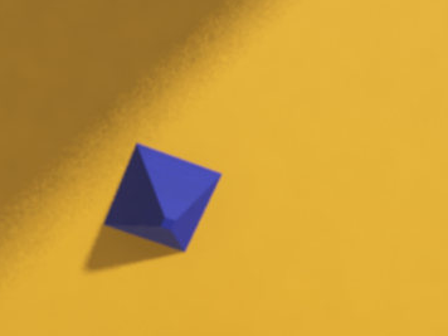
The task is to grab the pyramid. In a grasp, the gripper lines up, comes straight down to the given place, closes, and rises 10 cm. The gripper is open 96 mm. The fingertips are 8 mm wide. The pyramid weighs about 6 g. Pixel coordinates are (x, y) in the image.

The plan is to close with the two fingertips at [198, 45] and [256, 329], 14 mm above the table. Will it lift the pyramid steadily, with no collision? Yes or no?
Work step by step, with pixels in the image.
Way in: clear.
Between the pads: nothing. They close 8 mm to the side of it.
Answer: No
